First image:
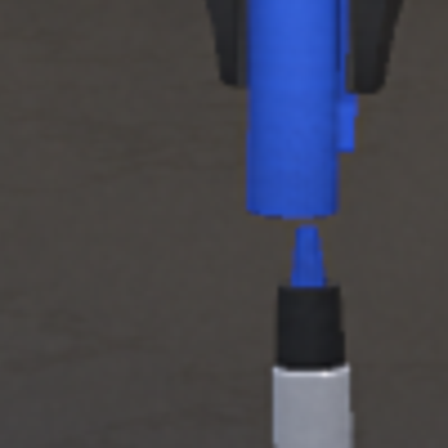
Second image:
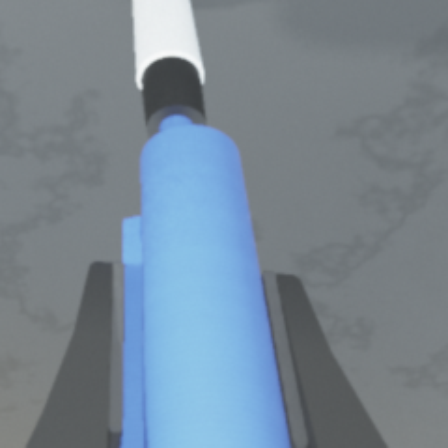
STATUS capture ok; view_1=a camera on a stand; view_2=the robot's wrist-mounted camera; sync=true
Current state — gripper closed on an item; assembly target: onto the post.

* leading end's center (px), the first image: (292, 211)
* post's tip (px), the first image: (307, 228)
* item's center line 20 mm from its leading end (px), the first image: (294, 82)
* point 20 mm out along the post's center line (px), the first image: (304, 101)
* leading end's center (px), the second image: (189, 159)
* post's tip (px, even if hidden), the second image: (181, 167)
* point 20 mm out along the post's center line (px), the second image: (195, 280)
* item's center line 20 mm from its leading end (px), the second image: (201, 283)
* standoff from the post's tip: 3.6 mm
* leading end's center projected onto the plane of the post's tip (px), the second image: (187, 142)
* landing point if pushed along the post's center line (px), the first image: (292, 234)

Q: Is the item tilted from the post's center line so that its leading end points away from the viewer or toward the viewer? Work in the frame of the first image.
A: toward

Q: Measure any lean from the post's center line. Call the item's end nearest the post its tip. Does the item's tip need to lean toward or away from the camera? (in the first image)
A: It needs to lean away from the camera.

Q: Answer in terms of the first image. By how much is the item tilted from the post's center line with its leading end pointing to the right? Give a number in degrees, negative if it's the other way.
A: -2.3

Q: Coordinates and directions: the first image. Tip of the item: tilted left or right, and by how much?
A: Left by 2.3°

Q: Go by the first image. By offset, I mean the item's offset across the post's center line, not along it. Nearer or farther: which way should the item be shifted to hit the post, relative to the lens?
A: Farther

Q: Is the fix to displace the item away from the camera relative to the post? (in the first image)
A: Yes

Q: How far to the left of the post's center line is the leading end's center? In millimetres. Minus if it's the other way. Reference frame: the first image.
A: 2.3

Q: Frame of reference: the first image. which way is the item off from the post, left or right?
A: left
